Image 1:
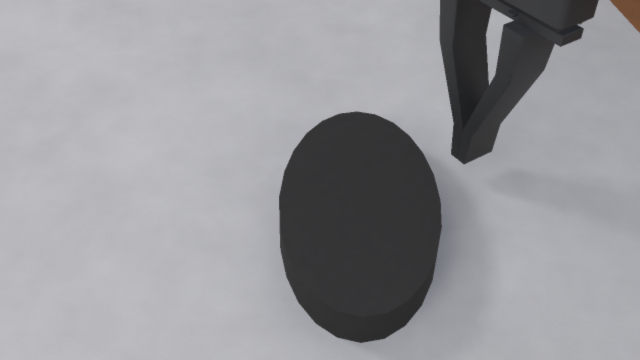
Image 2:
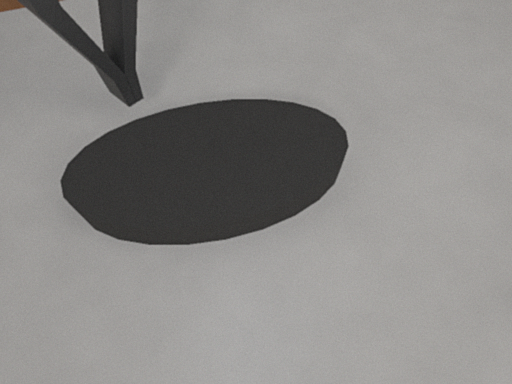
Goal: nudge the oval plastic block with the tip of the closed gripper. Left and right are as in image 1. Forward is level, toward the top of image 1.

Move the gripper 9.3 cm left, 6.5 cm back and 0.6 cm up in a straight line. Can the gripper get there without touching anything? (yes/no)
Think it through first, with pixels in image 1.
Path of the gripper's tip: [471, 152] to [311, 221]
Height above the table: 1.5 cm to 2.1 cm
After 1.9 cm, a finger hits the oval plastic block at [426, 159].
Answer: no
